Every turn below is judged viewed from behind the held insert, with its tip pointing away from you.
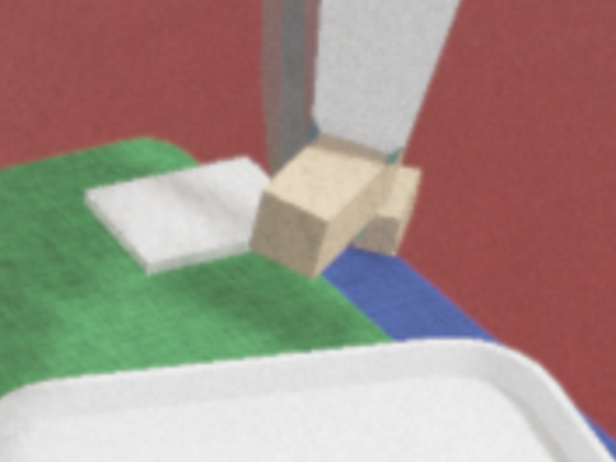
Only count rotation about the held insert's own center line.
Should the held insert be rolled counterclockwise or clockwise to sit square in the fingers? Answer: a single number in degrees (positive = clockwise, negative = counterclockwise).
-7
